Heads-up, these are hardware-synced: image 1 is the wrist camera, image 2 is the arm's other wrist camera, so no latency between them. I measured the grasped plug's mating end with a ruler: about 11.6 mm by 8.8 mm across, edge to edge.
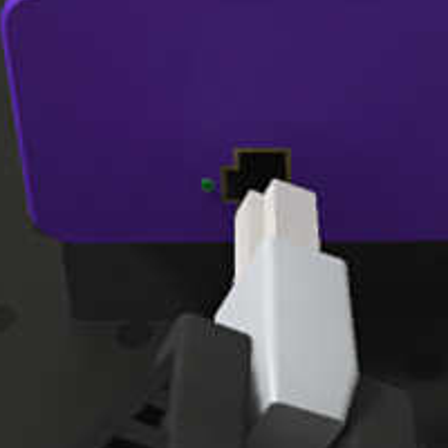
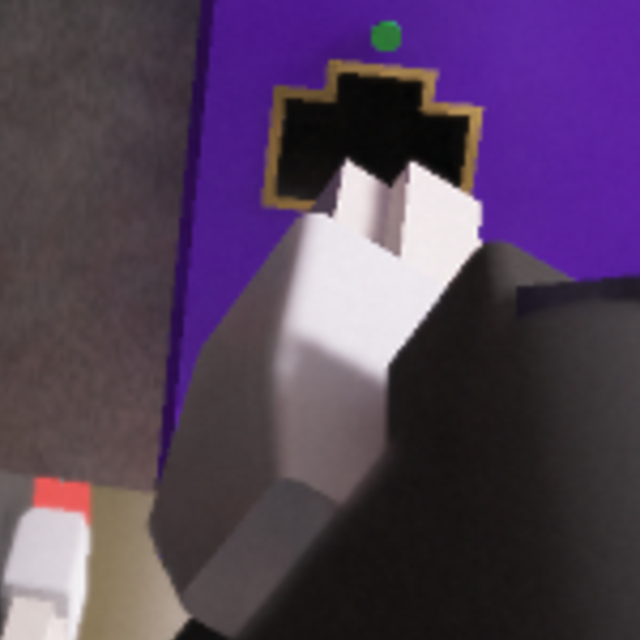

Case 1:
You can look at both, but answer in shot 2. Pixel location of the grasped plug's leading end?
(395, 246)
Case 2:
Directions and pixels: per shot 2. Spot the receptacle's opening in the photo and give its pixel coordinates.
(371, 157)
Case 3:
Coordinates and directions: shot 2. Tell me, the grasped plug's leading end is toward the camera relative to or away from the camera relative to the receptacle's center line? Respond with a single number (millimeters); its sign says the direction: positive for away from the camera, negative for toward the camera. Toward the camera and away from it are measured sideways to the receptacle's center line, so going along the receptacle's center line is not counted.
2.6
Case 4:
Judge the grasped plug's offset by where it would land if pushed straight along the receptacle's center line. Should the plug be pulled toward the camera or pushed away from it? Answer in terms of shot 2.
pulled
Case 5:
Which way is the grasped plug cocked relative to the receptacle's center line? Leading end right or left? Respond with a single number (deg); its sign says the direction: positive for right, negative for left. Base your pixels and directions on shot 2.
3
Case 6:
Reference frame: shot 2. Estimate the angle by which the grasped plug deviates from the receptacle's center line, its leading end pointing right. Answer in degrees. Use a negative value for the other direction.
3
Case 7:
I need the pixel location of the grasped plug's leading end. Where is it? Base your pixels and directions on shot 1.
(277, 212)
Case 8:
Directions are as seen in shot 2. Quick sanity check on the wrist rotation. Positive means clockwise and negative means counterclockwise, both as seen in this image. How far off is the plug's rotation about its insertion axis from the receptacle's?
27°
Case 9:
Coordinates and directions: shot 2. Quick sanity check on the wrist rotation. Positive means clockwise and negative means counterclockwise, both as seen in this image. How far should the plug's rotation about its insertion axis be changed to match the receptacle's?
-27°
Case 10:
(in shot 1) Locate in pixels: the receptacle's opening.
(263, 184)
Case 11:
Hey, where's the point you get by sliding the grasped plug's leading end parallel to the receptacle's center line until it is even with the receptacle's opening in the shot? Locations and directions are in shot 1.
(278, 174)
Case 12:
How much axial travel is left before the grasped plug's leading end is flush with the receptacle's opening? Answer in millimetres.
9.1 mm
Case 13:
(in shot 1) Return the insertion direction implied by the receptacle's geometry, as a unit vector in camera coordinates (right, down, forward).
[0.01, -0.45, 0.89]
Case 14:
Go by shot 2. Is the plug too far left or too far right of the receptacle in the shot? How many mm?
Right, 1.5 mm
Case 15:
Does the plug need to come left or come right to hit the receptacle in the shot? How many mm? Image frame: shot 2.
Left, 1.5 mm
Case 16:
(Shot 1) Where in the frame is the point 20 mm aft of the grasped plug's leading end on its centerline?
(280, 318)
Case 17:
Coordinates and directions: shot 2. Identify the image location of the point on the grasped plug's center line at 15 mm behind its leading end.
(383, 360)
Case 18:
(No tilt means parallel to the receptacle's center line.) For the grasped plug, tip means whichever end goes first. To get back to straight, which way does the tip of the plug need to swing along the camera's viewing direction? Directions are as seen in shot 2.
Away from the camera
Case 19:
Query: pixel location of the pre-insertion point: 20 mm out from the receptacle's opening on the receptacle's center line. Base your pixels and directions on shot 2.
(370, 281)
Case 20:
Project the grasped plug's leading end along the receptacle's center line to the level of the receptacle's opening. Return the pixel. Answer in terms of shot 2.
(394, 192)
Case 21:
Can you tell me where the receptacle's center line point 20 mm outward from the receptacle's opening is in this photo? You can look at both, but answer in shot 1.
(258, 274)
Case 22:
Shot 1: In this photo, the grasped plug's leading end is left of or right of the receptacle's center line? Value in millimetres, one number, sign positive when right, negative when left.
2.3
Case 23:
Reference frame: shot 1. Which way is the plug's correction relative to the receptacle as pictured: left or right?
Left
